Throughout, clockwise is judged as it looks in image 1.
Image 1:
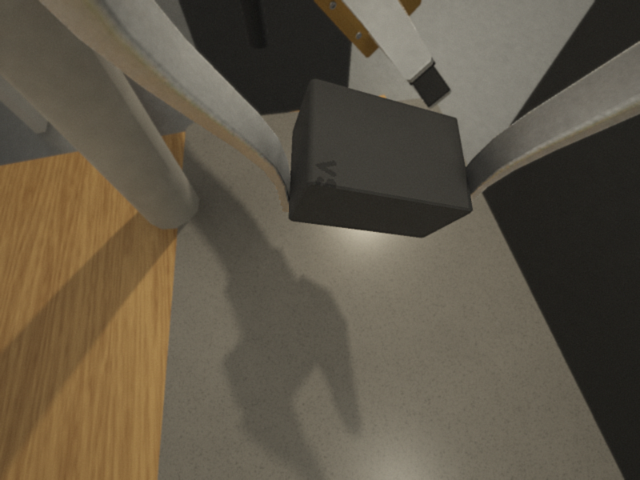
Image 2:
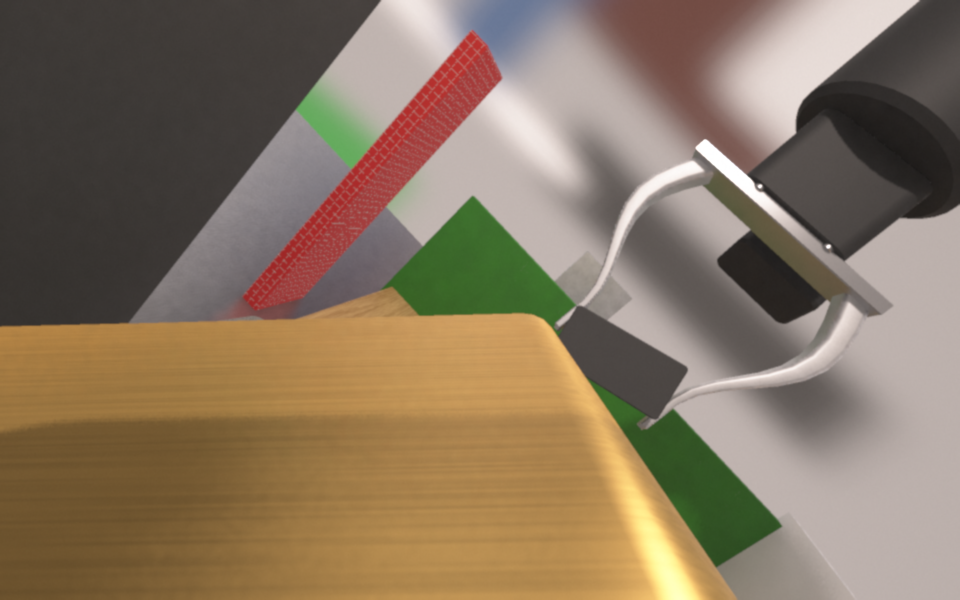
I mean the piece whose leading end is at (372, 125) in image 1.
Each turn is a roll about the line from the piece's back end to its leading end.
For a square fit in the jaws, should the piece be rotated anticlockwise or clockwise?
Anticlockwise

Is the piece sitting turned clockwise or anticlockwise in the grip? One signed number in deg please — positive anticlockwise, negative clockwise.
-18.3
